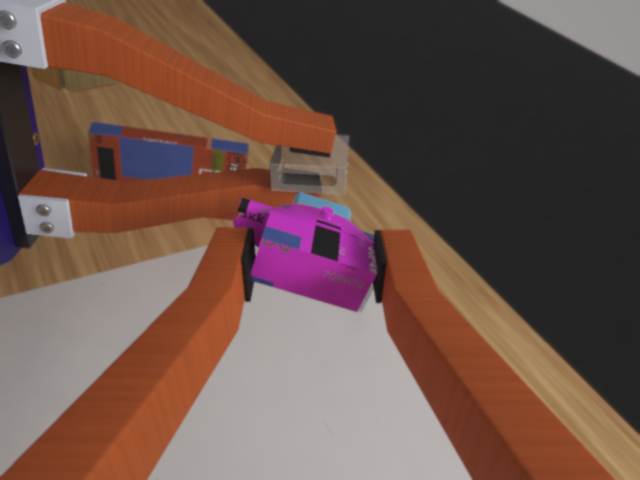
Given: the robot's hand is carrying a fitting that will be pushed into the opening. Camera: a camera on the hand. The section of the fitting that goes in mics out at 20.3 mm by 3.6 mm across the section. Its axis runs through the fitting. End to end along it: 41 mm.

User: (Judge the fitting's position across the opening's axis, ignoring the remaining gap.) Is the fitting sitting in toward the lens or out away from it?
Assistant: out

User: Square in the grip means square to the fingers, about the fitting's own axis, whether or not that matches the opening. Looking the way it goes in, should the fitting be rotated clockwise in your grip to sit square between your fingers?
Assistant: No

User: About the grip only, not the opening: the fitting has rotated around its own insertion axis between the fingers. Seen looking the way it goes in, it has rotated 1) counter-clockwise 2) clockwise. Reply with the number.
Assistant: 2

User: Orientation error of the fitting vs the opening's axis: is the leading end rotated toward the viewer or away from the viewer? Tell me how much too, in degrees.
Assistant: 2 deg away

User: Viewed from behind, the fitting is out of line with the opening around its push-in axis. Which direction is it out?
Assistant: Clockwise

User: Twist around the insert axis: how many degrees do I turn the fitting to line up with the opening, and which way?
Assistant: 17°, counterclockwise

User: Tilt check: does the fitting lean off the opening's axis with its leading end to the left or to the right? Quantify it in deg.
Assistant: 1 deg right

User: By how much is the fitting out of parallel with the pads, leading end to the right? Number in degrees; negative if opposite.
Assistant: 5
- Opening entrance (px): [307, 179]
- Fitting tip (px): [323, 203]
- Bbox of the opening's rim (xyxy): [279, 172, 336, 186]
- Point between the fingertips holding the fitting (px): [314, 249]
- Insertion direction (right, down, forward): [0.08, -0.60, 0.80]
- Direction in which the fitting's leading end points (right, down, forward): [0.08, -0.57, 0.82]
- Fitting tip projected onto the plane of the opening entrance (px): [325, 186]
